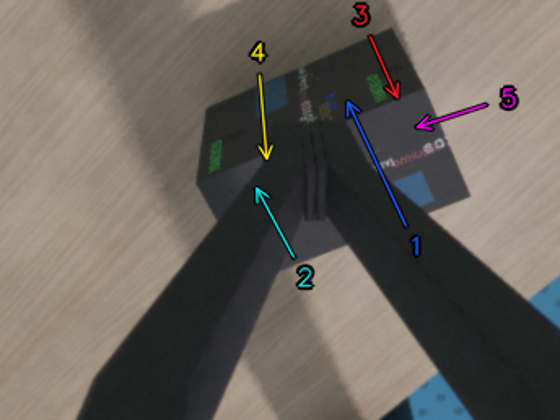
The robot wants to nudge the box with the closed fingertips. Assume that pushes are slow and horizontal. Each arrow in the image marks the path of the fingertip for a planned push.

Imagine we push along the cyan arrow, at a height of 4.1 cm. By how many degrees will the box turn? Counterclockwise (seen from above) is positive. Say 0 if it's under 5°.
-26
